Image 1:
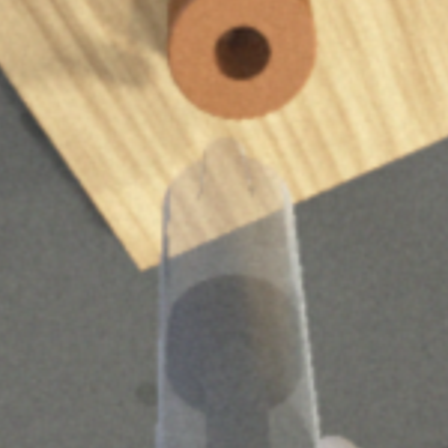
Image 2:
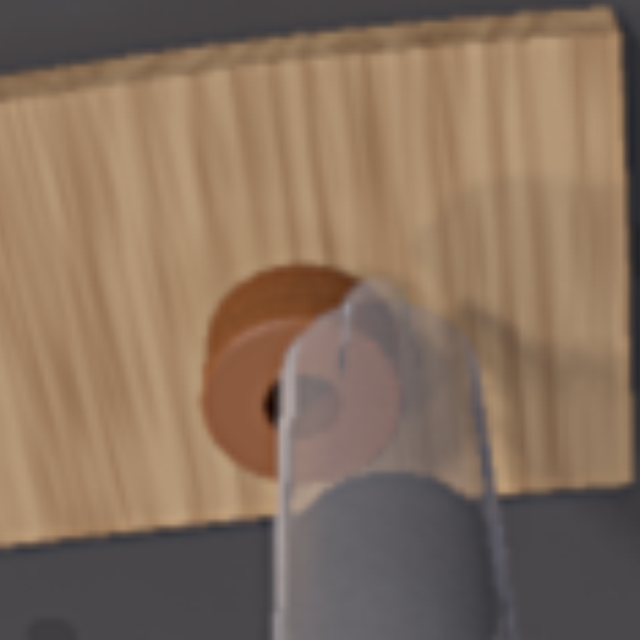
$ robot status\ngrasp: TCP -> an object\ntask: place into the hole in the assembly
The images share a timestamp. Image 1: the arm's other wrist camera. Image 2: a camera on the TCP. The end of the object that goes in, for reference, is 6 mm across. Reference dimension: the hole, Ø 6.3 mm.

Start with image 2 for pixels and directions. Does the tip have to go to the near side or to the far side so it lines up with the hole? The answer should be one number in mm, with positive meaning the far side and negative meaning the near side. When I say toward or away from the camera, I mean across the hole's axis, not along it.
10
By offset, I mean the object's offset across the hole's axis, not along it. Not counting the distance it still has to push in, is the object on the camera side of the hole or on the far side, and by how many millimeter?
On the camera side, 10 mm.
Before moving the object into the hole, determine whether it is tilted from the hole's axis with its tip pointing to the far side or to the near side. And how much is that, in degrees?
0°
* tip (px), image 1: (223, 155)
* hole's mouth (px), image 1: (242, 53)
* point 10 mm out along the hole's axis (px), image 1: (245, 100)
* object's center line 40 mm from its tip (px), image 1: (235, 394)
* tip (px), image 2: (377, 305)
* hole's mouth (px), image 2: (302, 406)
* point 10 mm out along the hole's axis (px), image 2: (301, 479)
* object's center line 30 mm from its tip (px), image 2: (390, 546)
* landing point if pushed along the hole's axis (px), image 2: (376, 297)
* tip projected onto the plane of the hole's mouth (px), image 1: (223, 149)
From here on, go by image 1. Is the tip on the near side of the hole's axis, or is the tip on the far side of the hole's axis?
far side
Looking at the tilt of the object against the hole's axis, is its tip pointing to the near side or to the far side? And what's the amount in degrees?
0°
